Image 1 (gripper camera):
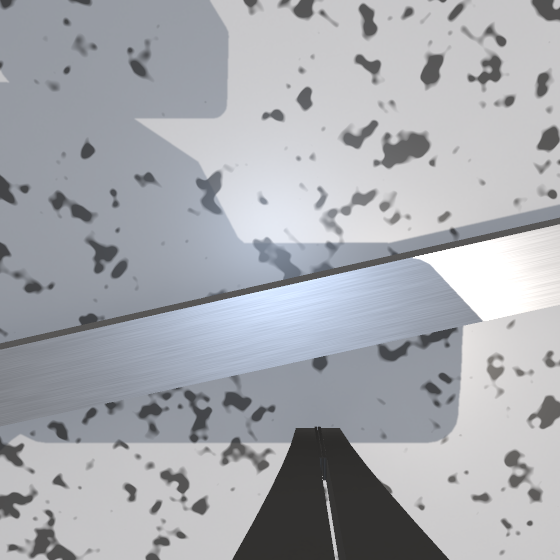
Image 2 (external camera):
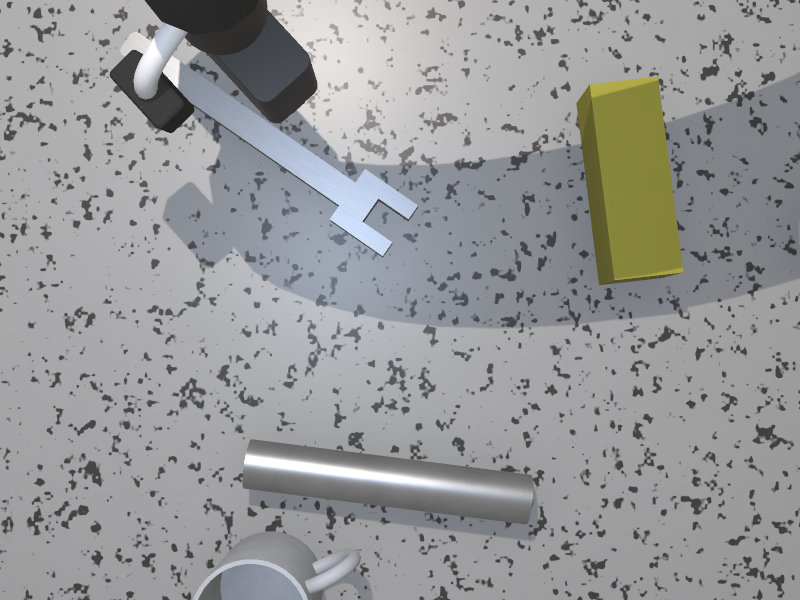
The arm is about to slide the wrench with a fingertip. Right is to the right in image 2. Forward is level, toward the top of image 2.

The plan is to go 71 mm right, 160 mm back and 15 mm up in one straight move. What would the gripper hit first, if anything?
The wrench
